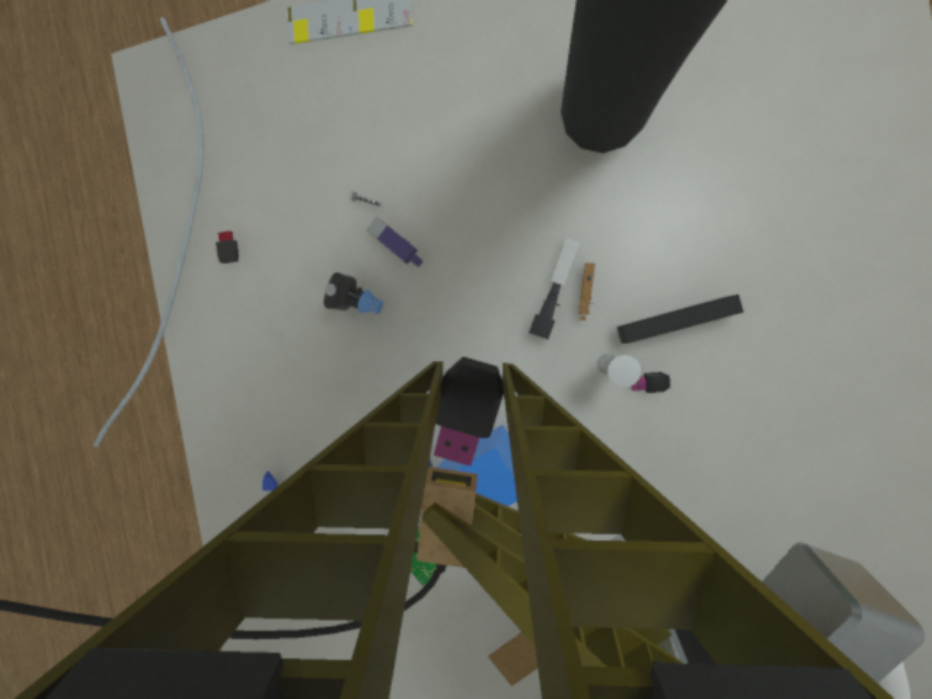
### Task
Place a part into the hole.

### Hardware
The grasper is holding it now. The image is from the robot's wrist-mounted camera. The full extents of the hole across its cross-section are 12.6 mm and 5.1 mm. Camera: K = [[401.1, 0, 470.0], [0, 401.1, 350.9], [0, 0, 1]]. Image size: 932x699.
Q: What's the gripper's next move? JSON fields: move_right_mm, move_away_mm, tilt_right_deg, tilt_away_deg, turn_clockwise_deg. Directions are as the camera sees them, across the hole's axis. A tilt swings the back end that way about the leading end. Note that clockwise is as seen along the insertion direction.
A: {"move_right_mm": 0.2, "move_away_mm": -0.1, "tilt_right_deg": -8, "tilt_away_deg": 1, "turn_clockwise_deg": -3}

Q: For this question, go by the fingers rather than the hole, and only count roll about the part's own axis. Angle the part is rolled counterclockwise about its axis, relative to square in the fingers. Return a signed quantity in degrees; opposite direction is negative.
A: -7

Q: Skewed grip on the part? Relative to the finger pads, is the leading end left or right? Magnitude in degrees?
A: 13° left

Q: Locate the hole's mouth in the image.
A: [451, 478]

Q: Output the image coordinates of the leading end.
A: [453, 457]

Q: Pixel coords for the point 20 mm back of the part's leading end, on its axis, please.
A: [468, 401]

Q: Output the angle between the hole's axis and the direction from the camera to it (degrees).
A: 52

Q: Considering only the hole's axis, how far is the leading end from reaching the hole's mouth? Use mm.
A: 8.0 mm

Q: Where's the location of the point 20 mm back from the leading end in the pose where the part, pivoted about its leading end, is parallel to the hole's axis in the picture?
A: [459, 399]

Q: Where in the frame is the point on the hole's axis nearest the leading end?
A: [453, 457]

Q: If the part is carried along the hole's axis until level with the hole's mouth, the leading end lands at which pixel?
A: [450, 478]
